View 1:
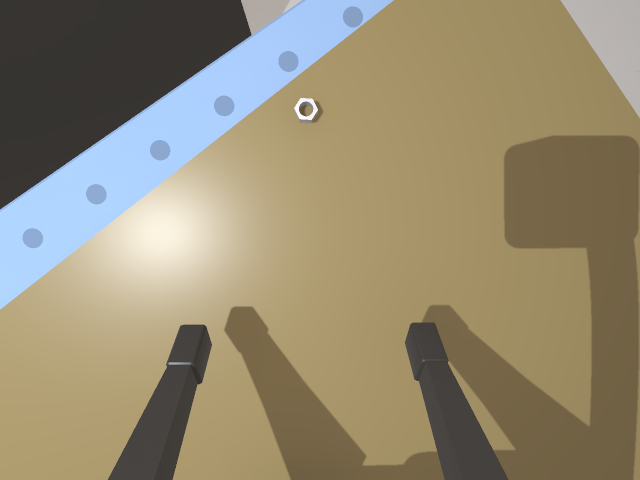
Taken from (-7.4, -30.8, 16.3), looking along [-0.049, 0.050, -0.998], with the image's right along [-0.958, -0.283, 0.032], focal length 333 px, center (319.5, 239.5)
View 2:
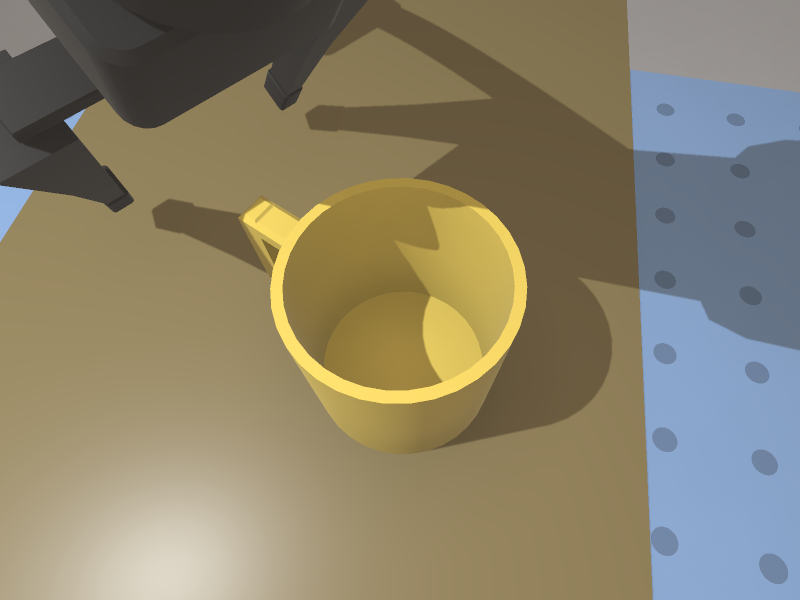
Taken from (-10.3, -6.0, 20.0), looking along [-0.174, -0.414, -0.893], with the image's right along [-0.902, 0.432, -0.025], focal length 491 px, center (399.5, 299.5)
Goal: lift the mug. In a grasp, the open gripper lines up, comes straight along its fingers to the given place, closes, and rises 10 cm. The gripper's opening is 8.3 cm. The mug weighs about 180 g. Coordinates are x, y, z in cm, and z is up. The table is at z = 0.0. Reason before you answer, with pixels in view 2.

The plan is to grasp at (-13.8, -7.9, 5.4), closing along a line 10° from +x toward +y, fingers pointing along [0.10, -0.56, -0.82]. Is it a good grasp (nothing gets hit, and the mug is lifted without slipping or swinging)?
Open fingertips: (377, 513) and (594, 344)
Their height above the table: 5.4 cm
Way in: clear.
Between the pads: nothing. They close 0.6 cm to the side of it.
Answer: No.
